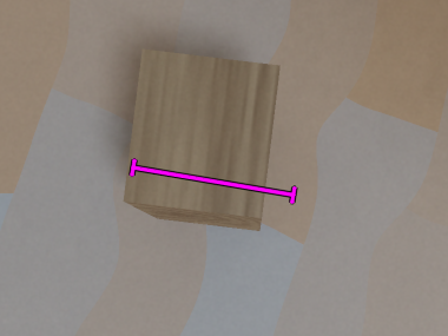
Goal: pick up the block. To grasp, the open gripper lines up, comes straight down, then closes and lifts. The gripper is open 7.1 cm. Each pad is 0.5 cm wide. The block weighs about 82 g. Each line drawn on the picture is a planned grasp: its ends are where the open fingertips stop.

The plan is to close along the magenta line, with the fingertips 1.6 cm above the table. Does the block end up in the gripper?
Yes.
